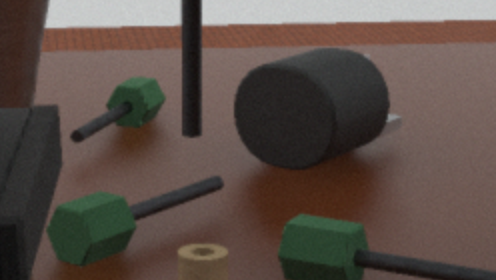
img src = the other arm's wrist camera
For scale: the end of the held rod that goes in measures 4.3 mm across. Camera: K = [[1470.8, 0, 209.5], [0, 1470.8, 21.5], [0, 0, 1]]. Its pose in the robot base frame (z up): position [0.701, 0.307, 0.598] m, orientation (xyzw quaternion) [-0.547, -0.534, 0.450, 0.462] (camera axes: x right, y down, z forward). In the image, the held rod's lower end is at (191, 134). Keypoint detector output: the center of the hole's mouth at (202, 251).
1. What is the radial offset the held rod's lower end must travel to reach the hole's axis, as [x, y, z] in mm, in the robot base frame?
[0.7, 2.3, 0.0]
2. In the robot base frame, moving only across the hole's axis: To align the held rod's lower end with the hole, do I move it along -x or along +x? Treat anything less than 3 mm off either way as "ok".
ok
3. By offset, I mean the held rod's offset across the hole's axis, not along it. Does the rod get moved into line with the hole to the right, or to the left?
right
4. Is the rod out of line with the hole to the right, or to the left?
left
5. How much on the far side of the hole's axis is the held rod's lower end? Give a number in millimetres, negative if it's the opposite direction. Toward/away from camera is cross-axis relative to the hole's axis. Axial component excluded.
+1
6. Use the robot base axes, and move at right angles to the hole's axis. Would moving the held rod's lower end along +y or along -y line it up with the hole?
+y
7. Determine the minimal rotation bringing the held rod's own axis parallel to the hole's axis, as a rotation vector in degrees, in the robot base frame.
[0, -2, 0]
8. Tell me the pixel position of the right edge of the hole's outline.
(215, 251)
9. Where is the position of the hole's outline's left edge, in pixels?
(190, 251)
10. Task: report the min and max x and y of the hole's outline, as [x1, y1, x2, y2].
[190, 247, 215, 255]
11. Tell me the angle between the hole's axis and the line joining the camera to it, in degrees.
71°
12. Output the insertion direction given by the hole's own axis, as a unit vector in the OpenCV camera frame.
[0.00, 0.99, 0.17]
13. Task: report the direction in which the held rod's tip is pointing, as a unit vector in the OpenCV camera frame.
[0.00, 0.98, 0.21]
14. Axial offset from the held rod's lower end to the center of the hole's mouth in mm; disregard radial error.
25 mm
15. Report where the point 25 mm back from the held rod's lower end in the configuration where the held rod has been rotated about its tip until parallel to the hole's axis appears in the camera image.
(191, 16)
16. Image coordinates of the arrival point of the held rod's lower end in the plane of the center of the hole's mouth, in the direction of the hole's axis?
(191, 250)
